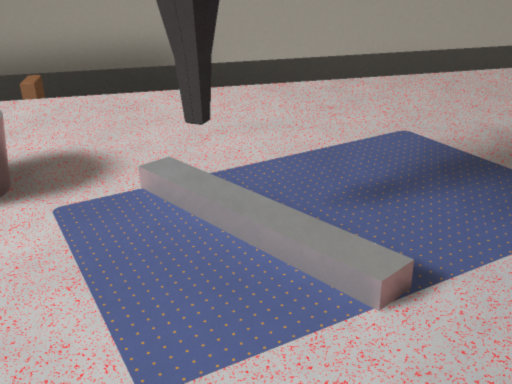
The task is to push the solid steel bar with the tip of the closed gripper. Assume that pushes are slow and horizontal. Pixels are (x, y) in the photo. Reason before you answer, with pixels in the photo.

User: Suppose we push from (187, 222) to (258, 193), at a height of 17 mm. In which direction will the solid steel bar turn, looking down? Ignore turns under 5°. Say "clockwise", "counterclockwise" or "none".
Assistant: Center of mass: (250, 216)
Looking along the push, its line passes 17 mm left of the center of mass.
Pushing on the left turns it clockwise.
Answer: clockwise
